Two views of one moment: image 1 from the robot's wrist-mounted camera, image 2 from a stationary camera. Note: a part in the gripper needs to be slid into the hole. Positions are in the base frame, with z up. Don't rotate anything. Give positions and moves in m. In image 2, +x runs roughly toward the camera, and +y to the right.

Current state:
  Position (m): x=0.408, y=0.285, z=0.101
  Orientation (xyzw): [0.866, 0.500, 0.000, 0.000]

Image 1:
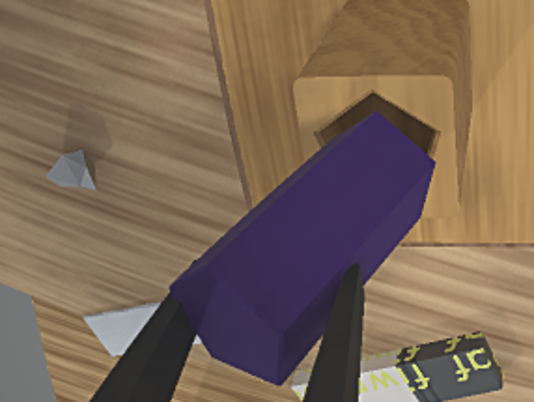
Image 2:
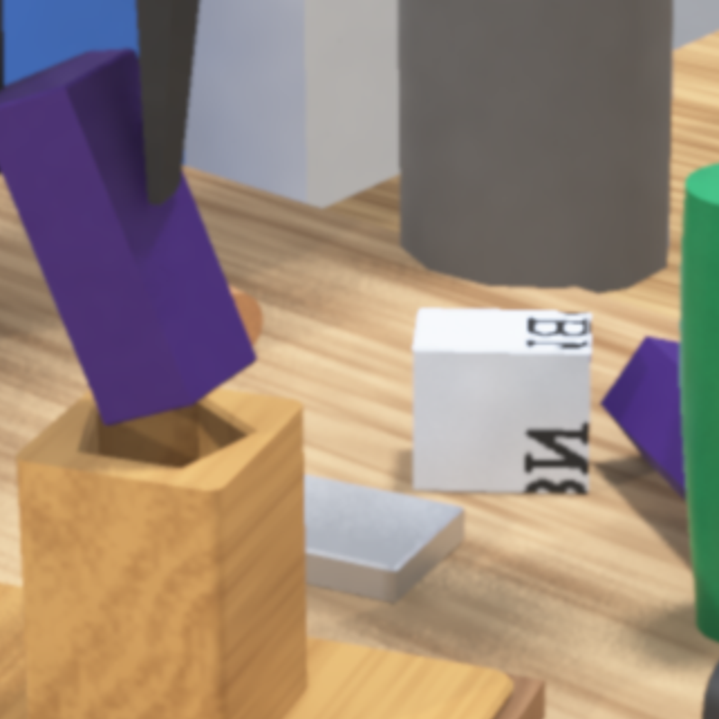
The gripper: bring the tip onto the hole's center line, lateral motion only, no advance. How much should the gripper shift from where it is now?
x=-0.001, y=-0.003, z=0.000
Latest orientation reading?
[0.866, 0.500, 0.000, 0.000]
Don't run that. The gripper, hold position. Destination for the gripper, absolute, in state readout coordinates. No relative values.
x=0.408, y=0.285, z=0.101
